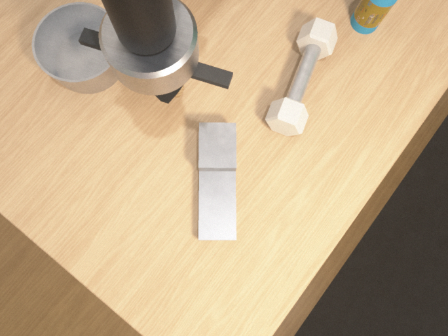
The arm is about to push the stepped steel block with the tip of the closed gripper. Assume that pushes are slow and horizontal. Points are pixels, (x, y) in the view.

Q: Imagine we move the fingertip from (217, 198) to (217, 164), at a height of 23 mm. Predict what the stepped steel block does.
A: It slides along with almost no turn.
